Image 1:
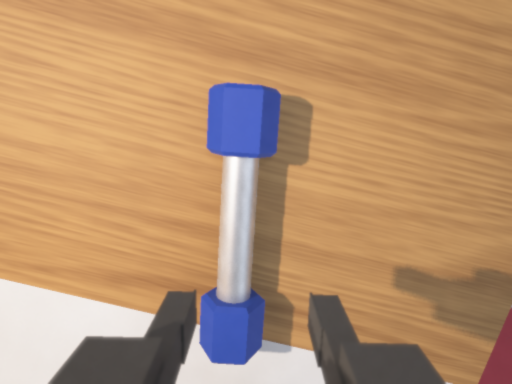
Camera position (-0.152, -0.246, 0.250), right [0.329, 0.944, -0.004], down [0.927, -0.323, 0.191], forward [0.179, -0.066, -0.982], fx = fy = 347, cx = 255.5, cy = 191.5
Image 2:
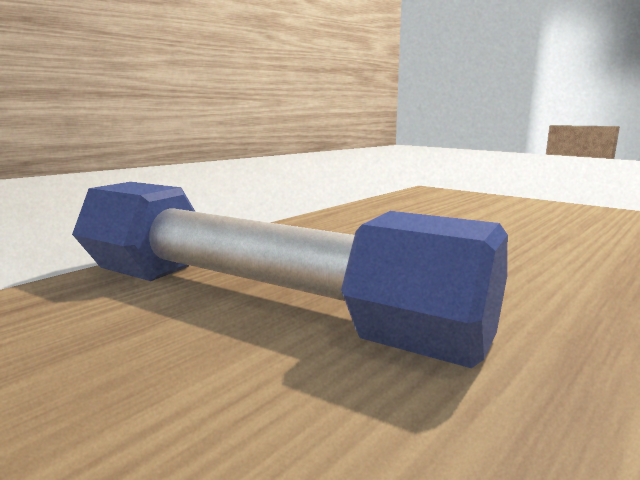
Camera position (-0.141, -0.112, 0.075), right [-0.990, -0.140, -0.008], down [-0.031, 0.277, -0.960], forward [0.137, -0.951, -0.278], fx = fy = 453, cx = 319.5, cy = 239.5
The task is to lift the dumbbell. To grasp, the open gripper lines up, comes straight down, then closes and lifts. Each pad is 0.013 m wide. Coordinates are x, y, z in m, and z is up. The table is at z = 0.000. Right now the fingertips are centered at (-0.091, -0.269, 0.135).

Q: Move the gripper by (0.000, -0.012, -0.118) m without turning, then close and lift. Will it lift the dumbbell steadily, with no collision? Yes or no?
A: Yes

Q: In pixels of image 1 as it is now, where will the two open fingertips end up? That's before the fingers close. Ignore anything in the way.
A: (209, 223) and (266, 225)
